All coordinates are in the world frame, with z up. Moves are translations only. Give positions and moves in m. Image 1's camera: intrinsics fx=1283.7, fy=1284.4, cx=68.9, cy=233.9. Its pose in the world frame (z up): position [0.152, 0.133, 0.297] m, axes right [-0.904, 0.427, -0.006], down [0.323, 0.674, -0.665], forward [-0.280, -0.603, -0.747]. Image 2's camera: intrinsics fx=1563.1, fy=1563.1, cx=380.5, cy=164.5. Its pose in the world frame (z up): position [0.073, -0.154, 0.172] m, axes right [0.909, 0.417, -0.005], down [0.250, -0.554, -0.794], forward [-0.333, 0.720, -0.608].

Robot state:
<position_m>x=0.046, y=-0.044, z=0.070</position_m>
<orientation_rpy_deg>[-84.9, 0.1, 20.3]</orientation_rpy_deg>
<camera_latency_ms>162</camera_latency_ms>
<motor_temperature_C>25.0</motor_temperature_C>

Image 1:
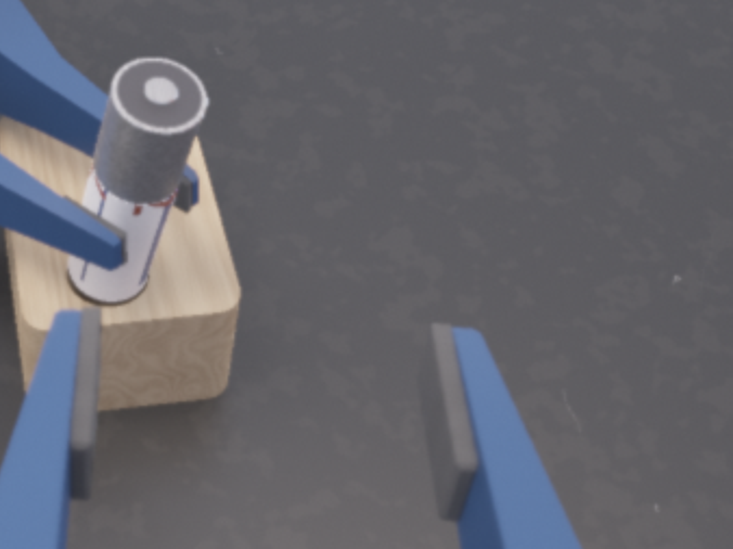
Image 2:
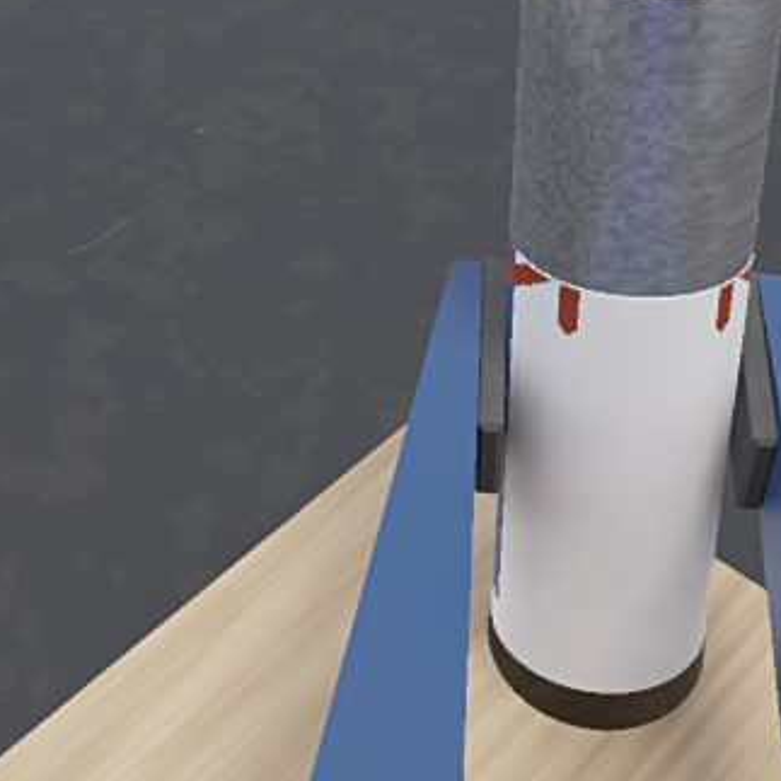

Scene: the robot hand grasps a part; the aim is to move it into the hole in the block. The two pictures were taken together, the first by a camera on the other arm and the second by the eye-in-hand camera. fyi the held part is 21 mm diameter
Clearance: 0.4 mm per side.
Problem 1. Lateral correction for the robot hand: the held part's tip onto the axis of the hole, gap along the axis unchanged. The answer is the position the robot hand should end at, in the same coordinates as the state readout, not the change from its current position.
x=0.046, y=-0.044, z=0.070
